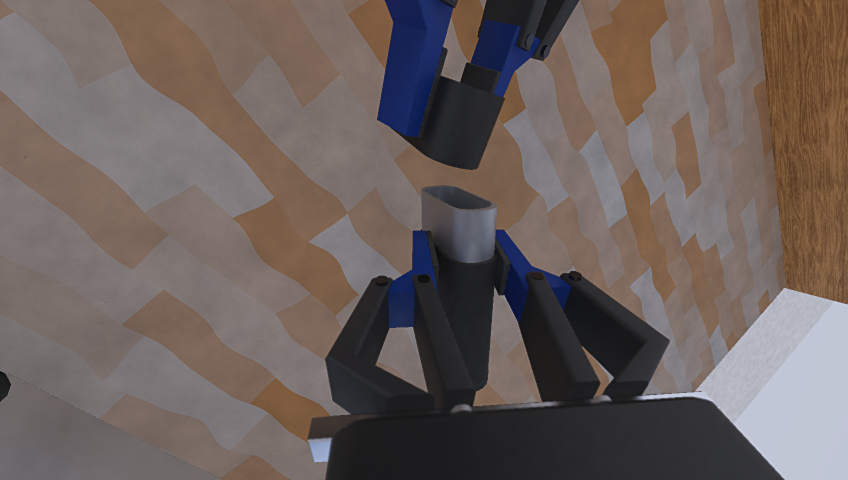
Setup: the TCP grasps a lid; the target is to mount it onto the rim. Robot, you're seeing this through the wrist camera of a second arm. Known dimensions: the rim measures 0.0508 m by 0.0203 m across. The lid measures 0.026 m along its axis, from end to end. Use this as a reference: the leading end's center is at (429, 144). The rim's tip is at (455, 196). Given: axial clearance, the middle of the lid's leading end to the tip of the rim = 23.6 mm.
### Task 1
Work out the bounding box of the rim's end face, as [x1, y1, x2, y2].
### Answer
[421, 185, 497, 211]
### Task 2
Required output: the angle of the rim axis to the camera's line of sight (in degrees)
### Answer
76
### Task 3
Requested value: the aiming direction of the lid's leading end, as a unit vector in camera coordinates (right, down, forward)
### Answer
[-0.29, 0.84, 0.46]
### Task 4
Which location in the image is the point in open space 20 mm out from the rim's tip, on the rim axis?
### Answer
(456, 151)
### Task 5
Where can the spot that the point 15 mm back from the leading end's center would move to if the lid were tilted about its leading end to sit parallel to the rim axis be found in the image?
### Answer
(429, 106)
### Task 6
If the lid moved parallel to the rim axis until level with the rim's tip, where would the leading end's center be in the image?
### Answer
(430, 198)
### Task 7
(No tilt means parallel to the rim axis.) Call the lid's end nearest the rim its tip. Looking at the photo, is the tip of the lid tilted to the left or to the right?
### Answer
To the left.
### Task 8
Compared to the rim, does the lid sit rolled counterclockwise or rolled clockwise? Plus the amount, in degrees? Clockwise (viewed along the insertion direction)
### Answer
6° counterclockwise
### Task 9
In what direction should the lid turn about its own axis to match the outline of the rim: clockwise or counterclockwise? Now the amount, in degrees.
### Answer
6° clockwise
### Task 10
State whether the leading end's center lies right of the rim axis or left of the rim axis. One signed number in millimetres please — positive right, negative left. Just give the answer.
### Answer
-11
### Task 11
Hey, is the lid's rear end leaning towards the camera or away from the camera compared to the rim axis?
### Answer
towards
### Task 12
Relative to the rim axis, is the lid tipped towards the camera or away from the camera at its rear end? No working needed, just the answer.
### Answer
towards
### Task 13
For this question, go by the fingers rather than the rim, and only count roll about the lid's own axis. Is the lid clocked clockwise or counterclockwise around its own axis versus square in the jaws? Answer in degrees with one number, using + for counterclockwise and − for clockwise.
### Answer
-16
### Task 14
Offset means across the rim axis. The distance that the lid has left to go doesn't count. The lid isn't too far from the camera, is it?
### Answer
No, it isn't.
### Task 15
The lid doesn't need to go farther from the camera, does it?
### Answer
Yes, it does.
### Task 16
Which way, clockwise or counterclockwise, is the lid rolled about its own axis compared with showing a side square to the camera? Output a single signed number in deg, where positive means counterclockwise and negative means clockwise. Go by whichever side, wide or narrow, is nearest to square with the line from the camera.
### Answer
31
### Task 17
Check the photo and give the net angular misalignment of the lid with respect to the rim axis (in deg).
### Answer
19
